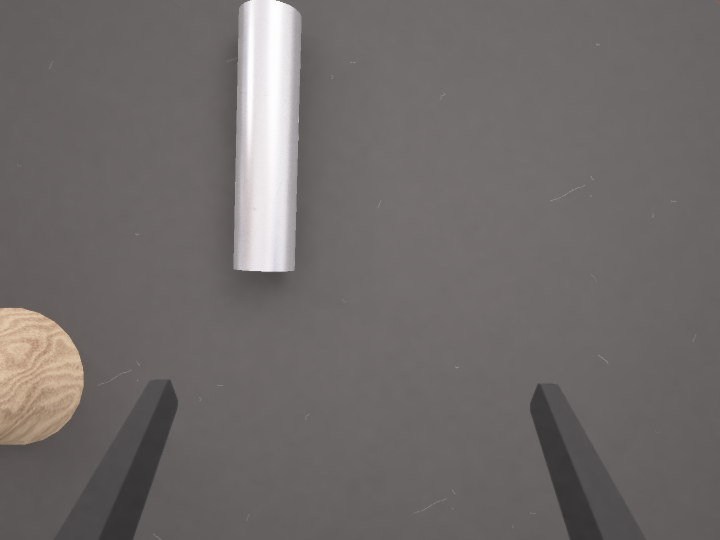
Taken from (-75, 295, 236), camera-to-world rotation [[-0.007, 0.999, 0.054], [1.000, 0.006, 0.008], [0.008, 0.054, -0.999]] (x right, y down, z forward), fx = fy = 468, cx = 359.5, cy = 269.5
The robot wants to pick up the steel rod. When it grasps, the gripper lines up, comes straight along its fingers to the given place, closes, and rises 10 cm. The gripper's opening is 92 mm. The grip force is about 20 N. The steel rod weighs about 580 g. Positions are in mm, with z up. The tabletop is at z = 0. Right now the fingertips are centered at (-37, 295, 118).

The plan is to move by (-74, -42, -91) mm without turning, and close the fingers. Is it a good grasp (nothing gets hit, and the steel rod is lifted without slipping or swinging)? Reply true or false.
false

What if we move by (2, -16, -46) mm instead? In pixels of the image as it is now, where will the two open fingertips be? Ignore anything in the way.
(180, 354) and (439, 356)

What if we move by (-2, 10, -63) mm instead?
(263, 335) and (498, 338)

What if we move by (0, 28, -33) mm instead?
(299, 359) and (580, 362)

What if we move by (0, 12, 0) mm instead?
(222, 390) and (581, 394)

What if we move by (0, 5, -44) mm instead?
(236, 351) and (498, 353)

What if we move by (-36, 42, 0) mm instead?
(340, 250) and (703, 255)

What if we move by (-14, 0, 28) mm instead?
(116, 362) and (591, 367)
